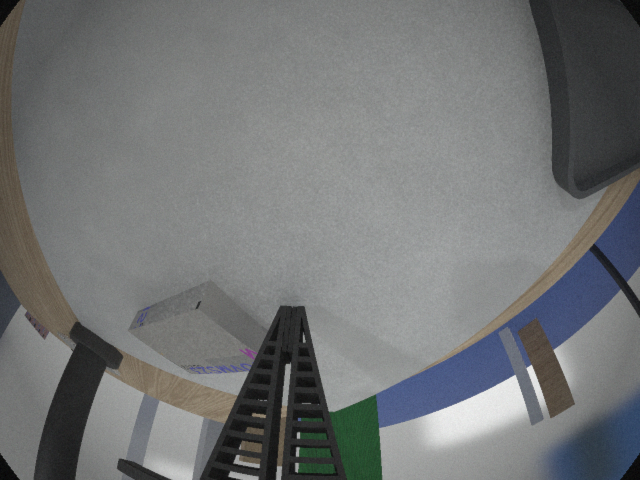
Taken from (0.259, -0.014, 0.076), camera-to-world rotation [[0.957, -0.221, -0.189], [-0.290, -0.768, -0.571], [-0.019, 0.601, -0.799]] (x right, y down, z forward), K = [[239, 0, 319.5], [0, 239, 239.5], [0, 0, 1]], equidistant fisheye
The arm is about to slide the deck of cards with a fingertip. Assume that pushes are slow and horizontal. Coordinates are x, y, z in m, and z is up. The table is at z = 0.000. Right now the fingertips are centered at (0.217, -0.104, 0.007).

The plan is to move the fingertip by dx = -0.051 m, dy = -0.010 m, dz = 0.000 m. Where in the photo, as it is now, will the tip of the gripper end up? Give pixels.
(224, 332)

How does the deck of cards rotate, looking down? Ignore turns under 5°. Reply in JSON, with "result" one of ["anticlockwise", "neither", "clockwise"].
{"result": "neither"}

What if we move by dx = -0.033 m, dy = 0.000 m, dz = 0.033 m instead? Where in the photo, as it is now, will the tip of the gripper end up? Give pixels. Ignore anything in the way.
(224, 375)

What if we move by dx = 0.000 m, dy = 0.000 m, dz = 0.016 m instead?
(290, 341)
